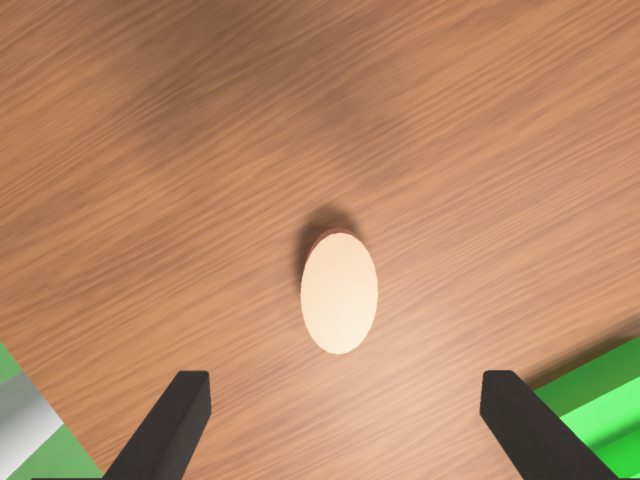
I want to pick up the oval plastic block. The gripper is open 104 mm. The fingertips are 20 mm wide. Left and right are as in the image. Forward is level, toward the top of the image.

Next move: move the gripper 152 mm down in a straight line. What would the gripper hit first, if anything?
The table
